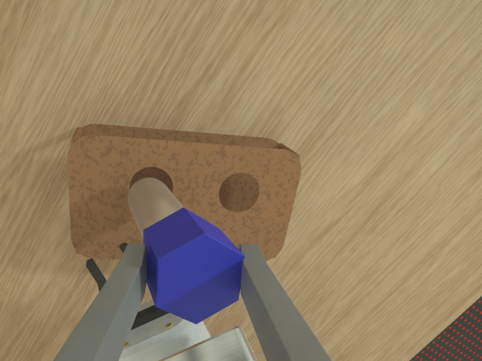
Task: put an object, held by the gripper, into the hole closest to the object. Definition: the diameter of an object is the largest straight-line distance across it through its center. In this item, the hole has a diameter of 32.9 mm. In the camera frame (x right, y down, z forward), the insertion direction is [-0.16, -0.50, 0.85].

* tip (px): (149, 198)
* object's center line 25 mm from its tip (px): (155, 209)
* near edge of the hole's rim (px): (147, 167)
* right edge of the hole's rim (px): (173, 184)
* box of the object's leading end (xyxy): [127, 177, 169, 219]
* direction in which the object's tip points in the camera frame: [-0.27, -0.43, 0.86]
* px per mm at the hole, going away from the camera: 1.3
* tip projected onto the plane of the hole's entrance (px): (147, 190)
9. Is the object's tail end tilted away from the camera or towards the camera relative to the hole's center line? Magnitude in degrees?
3 degrees towards
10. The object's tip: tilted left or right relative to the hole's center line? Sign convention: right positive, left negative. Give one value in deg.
-7
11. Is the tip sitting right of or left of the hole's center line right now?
left
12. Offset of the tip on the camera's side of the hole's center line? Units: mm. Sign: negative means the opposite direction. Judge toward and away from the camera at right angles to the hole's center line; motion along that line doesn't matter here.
-1
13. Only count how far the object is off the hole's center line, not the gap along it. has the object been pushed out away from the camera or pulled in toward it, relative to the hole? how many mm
pushed out away from the camera, 1 mm
